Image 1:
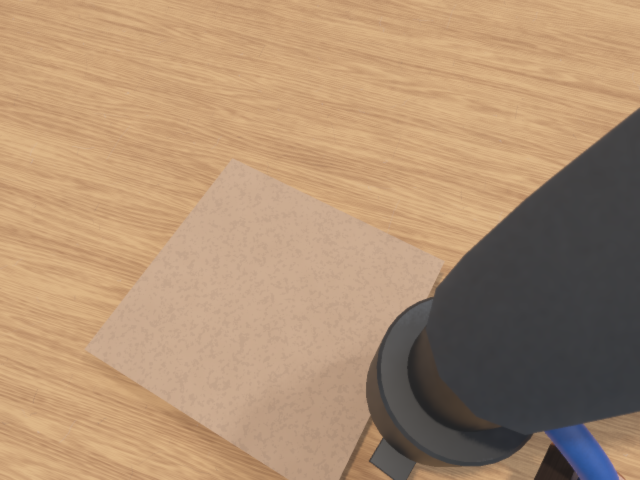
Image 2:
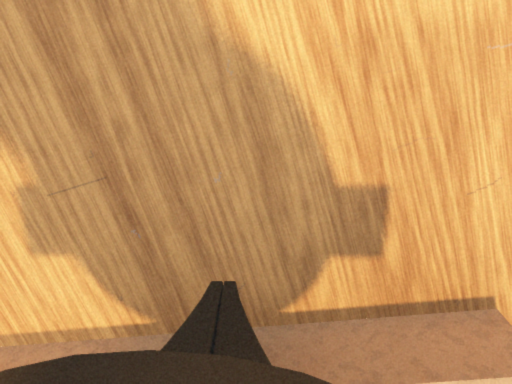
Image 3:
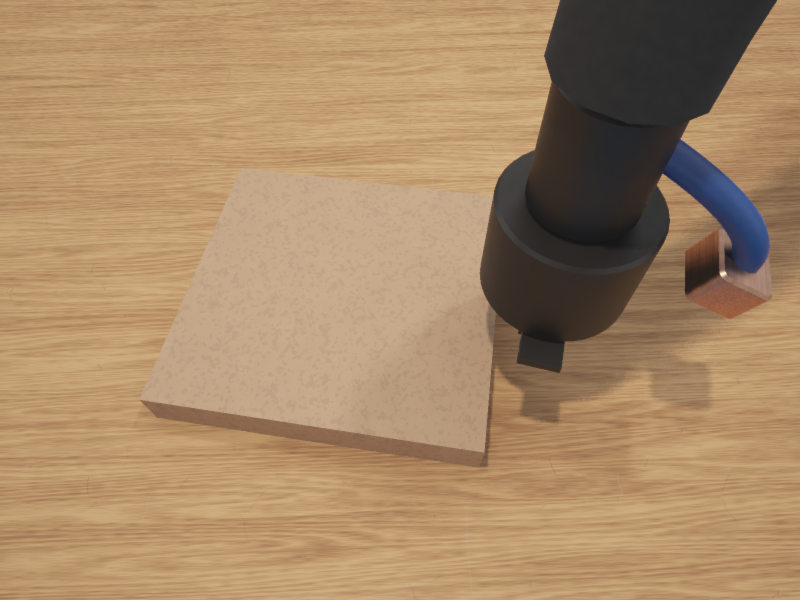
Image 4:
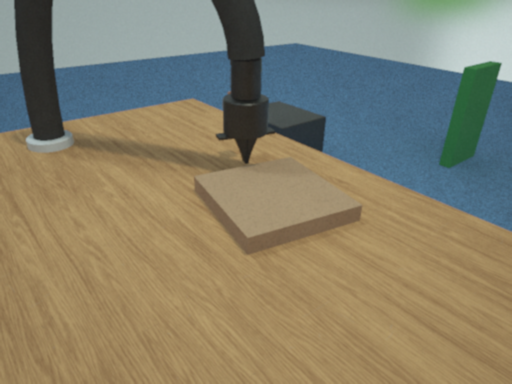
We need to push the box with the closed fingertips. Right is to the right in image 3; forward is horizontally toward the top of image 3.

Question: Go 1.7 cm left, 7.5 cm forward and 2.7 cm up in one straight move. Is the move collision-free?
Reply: Yes
